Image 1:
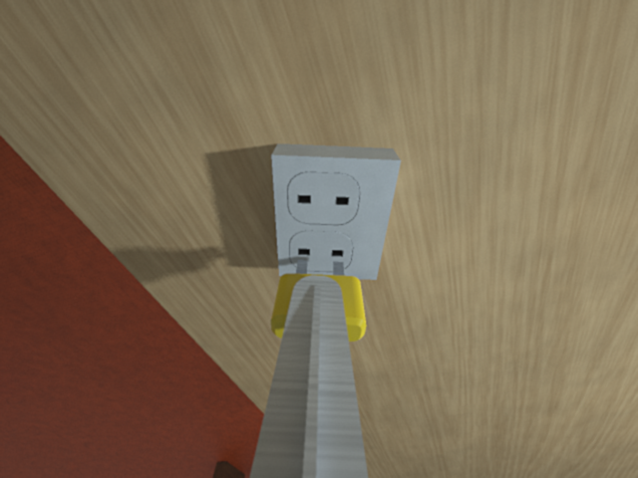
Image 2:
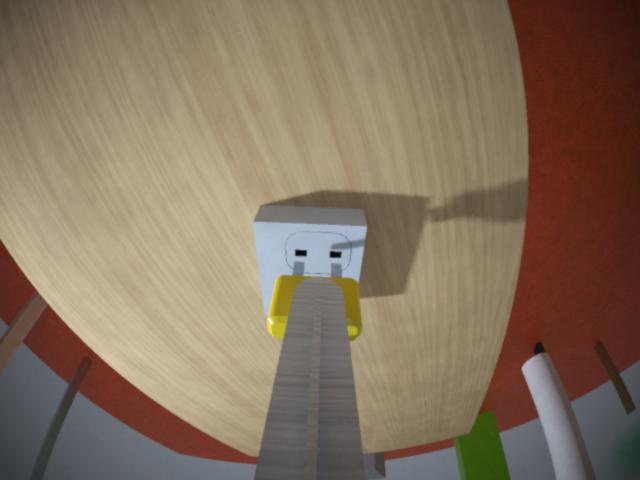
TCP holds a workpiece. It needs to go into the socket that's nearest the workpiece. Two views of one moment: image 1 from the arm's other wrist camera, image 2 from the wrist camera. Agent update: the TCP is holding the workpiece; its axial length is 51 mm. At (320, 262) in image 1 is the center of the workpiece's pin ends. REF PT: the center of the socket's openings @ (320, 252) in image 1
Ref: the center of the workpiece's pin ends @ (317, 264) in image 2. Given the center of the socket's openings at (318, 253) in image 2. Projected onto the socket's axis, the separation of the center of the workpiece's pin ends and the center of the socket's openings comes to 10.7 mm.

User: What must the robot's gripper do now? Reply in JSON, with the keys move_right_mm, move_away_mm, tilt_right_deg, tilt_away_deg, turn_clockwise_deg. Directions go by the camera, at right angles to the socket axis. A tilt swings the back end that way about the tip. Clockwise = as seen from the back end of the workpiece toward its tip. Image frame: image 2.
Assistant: {"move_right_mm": 0.0, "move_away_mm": 0.0, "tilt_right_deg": 0, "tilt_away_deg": 0, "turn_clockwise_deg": 0}
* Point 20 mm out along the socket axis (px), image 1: (320, 272)
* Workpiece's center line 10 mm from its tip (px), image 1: (320, 273)
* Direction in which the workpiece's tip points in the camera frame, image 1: [0.03, -0.56, 0.83]
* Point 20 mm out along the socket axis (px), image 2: (317, 274)
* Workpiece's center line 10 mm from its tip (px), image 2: (317, 275)
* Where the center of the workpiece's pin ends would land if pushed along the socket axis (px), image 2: (318, 253)
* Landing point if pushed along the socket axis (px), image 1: (320, 252)
